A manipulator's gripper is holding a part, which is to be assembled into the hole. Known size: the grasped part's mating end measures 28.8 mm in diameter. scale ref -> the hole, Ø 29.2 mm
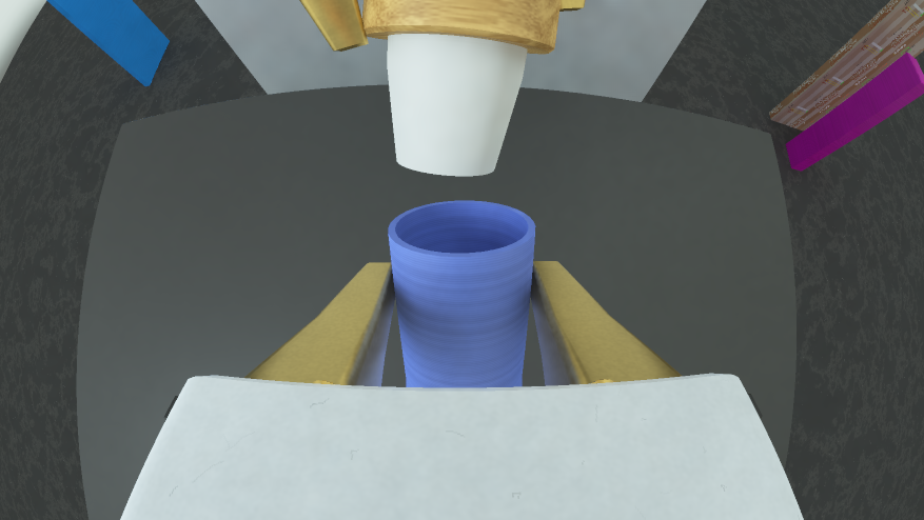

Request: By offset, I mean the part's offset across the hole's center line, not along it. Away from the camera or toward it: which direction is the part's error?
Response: Away from the camera.
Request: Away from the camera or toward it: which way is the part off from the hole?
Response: away
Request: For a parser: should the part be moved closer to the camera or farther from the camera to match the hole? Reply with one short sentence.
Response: It should be moved closer to the camera.
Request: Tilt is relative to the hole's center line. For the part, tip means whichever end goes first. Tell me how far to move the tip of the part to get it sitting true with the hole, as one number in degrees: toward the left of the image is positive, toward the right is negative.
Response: -7°
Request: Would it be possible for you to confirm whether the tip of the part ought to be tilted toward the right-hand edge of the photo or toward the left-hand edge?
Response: It ought to be tilted toward the right-hand edge.
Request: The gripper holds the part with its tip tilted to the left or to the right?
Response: The tip is tilted to the left.
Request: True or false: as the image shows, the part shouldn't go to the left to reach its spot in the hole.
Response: True
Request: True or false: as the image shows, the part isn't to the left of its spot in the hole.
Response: False
